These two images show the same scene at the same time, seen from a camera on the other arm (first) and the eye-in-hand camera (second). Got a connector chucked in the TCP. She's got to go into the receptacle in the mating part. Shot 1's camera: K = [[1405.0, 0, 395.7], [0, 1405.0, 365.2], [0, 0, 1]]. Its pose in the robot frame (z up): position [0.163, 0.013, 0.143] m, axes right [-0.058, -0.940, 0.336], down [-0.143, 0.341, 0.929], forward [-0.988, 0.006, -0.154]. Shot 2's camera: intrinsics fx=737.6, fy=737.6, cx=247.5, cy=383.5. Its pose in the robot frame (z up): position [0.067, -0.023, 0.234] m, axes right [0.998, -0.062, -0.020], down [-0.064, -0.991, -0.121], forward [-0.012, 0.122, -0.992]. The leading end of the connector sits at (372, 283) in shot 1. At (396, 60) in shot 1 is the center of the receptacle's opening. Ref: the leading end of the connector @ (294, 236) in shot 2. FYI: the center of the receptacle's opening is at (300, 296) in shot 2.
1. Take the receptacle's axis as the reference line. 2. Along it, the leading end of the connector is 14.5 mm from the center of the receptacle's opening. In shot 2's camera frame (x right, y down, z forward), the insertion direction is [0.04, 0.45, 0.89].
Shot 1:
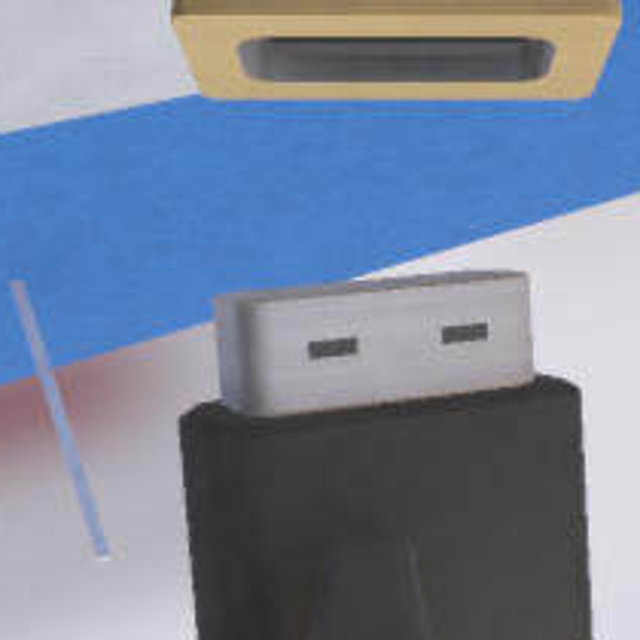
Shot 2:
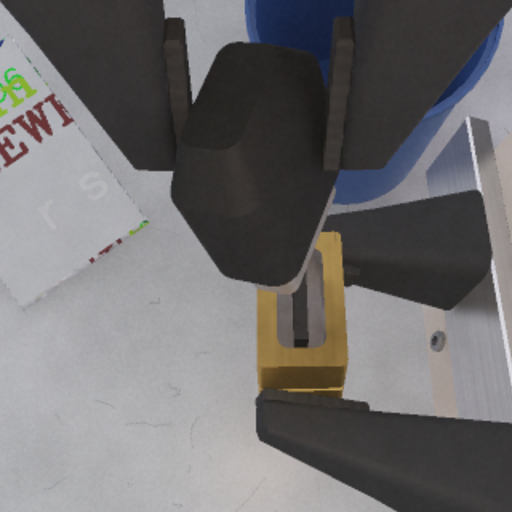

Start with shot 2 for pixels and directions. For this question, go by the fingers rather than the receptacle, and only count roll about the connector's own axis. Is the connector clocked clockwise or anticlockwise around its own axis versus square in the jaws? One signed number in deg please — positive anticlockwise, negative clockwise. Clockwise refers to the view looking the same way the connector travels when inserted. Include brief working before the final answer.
Across its tip, its midline runs from (271, 232) to (318, 240)
Square in the fingers, that would run from (270, 240) to (319, 231)
So it's rolled about 22° clockwise
Answer: -22
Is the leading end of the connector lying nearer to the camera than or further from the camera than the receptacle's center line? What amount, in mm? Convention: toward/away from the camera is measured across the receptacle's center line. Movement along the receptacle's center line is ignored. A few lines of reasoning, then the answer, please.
Shot 2: tip at (294, 236), receptacle at (300, 296)
Shot 1: tip at (372, 283), receptacle at (396, 60)
Let g be the gap along the axis, d the offset away from shot 2's camera, and s the offset to the right in shot 2
s ≈ -1.3 mm
In shot 2 it looks 9.2 mm out along the axis: 0.55 g + 0.84 d + 0.01 s = 9.2
In shot 1 it looks 14.0 mm out along the axis: 0.94 g - 0.02 d - 0.35 s = 14.0
Solving: g = 14.4 mm, d = 1.5 mm
Answer: further, 1.5 mm
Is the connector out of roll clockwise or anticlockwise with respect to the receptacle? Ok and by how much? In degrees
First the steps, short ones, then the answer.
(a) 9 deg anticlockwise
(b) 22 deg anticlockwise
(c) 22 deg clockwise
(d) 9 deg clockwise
Across its tip, its midline runs from (271, 232) to (318, 240)
Matched to the receptacle, that would run from (270, 240) to (319, 231)
So it's rolled about 22° clockwise
Answer: c
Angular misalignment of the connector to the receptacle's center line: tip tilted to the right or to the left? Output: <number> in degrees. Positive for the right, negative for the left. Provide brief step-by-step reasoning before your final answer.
Tip at (294, 236)
30 mm back along its center line: (231, 99)
If it were straight, that would be at (299, 77)
The difference has a component of 67.2 px to the left
At about 8.4 px/mm, that's 67.2 / 8.4 = 8.0 mm
Its rear end leans asin(8.0 / 30) = 15° that way, so its tip points to the right
Answer: 15
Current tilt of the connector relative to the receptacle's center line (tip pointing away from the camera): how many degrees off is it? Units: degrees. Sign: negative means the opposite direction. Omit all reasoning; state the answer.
5
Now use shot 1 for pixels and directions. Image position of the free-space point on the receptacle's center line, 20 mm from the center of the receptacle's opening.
(396, 364)
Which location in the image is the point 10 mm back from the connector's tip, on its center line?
(383, 435)
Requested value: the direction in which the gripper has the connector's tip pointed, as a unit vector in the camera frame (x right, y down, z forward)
[-0.07, -0.99, -0.13]
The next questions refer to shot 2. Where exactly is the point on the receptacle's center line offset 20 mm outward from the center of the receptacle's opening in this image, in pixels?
(303, 221)
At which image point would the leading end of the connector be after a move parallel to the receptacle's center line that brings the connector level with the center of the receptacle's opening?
(293, 288)
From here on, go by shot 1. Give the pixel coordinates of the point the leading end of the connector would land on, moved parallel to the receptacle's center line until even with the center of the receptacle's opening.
(373, 67)
